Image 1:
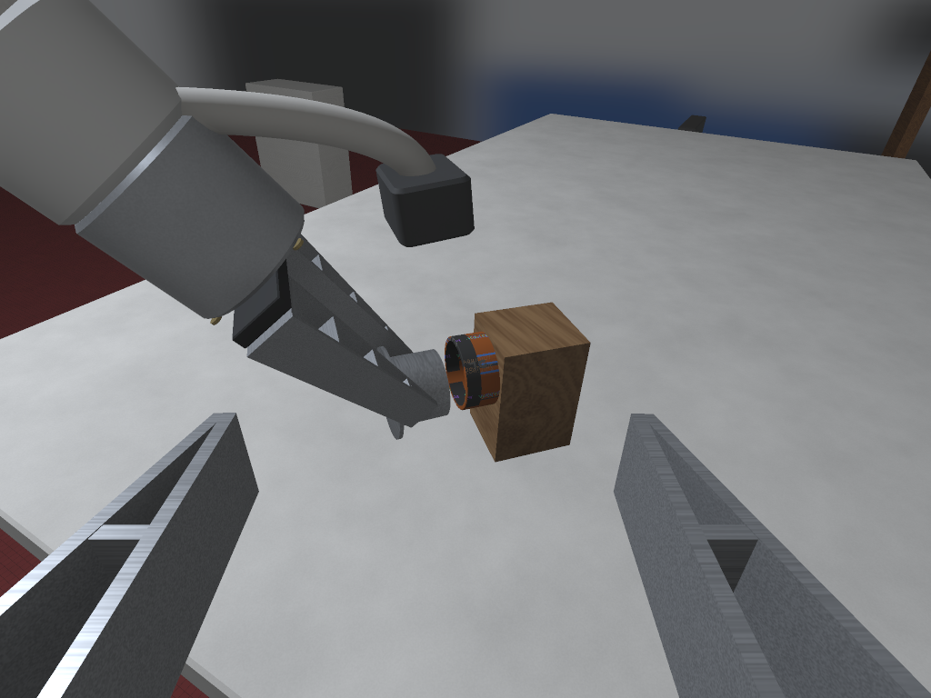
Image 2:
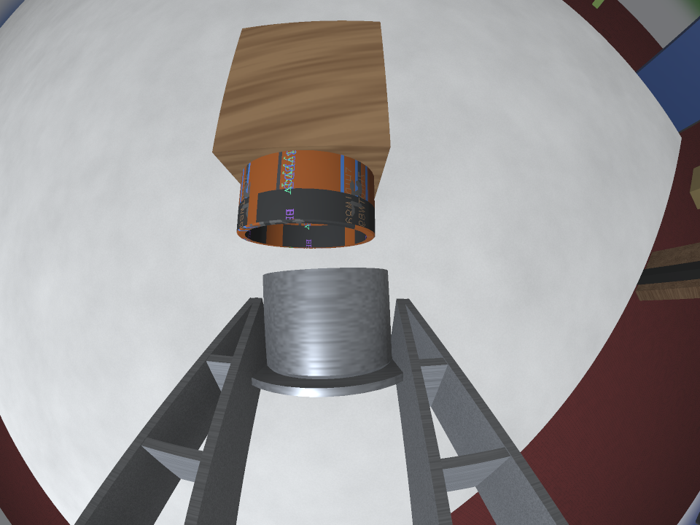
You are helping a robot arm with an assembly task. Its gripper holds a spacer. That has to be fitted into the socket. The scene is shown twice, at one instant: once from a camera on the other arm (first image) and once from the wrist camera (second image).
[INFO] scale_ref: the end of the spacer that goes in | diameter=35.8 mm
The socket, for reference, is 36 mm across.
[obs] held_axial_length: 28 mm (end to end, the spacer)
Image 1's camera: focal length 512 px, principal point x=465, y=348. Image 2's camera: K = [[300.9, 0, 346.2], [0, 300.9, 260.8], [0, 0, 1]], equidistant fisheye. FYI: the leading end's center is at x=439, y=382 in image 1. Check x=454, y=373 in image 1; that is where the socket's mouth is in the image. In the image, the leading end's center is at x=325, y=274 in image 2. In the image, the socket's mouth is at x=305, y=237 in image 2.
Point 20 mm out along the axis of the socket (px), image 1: x=419, y=379
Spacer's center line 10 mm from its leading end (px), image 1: x=420, y=386
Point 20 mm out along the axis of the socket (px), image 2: x=304, y=306
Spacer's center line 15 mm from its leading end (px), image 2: x=327, y=326
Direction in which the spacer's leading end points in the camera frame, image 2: [-0.05, -0.99, 0.12]
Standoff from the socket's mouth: 1.1 cm
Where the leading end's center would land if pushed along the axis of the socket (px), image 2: x=325, y=237
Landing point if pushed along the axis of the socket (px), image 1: x=458, y=378
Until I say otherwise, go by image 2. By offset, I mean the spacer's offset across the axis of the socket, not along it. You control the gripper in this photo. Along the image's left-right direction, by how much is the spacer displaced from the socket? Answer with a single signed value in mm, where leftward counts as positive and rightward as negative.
-6 mm
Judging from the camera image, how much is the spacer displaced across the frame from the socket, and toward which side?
6 mm toward the right
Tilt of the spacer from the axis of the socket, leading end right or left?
Left
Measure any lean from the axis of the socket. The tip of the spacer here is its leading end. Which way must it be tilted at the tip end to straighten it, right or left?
right
